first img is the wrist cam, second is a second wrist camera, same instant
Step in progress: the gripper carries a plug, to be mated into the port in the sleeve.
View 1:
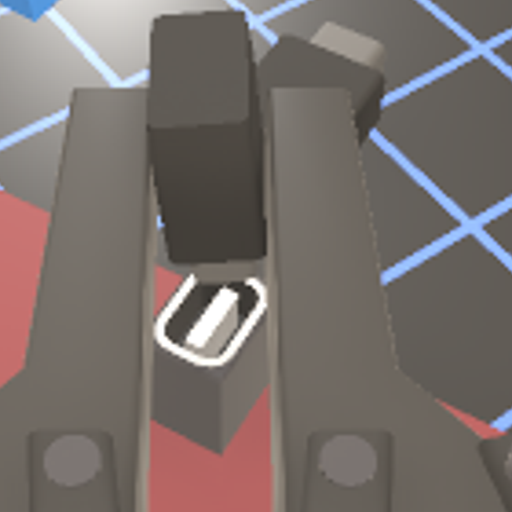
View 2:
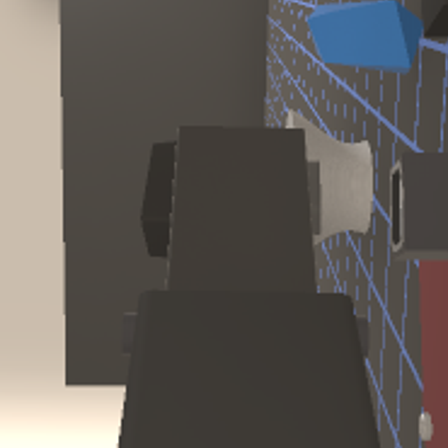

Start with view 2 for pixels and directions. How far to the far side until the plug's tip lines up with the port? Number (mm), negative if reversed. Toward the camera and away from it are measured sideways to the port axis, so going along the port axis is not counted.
0.7
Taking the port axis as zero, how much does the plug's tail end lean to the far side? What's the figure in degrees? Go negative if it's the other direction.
7
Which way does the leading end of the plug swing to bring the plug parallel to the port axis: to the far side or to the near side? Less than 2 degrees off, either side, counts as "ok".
Far side
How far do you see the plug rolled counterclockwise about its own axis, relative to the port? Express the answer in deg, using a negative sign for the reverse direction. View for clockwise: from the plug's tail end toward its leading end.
31
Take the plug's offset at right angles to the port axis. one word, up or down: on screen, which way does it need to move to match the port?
down
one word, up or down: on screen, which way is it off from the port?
up
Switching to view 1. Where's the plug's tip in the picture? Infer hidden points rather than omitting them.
(224, 245)
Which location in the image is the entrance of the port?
(212, 313)
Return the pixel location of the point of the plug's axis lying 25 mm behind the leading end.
(200, 83)
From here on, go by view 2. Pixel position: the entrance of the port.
(396, 207)
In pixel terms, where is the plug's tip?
(320, 197)
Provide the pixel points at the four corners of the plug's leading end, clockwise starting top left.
(319, 155), (320, 186), (320, 239), (320, 208)
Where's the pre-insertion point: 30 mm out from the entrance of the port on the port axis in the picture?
(210, 203)
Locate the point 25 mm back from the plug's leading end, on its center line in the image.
(166, 198)
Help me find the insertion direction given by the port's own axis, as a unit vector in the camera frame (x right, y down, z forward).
[1.00, 0.02, 0.02]
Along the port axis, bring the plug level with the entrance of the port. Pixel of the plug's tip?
(397, 198)
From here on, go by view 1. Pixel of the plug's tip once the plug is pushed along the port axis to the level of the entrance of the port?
(224, 309)
